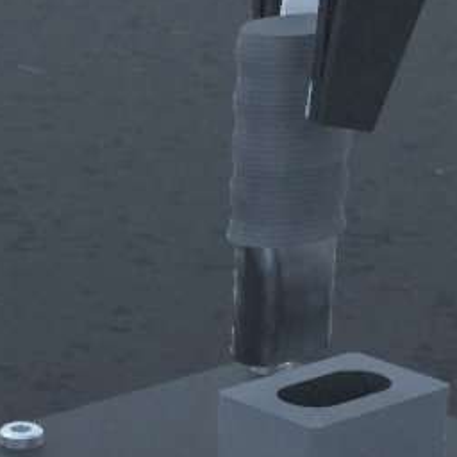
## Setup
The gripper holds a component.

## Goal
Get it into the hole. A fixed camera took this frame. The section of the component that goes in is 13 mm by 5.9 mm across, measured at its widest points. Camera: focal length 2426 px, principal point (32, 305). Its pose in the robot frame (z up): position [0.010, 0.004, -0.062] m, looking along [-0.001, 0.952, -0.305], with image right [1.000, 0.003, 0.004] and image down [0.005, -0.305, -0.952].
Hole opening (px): (334, 388)
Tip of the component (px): (280, 351)
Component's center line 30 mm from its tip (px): (295, 79)
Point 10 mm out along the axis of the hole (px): (338, 301)
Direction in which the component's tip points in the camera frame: [-0.02, 0.95, 0.31]
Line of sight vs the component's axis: 71°
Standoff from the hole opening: 5.5 mm
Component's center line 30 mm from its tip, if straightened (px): (291, 78)
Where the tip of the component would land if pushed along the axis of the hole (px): (278, 399)
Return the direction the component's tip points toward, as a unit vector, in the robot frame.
[-0.01, 0.01, -1.00]
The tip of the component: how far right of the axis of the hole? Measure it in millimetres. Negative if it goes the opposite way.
-6.0
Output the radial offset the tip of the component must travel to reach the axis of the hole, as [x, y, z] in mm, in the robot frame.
[6.5, 3.8, 0.0]
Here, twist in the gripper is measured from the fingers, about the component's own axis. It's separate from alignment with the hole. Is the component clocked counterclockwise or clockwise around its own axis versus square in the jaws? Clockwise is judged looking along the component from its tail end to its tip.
Counterclockwise
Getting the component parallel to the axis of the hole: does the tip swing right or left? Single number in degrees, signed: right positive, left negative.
1
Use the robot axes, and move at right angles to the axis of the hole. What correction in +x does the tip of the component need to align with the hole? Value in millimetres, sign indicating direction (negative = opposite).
6.5
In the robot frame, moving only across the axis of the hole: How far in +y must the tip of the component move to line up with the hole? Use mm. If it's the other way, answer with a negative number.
3.8
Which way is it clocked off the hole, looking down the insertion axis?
Counterclockwise
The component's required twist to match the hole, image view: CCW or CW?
CW
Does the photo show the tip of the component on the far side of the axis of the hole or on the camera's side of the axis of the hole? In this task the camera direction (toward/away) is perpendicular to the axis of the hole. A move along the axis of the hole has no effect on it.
Camera's side
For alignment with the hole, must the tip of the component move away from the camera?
Yes
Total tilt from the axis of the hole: 1°
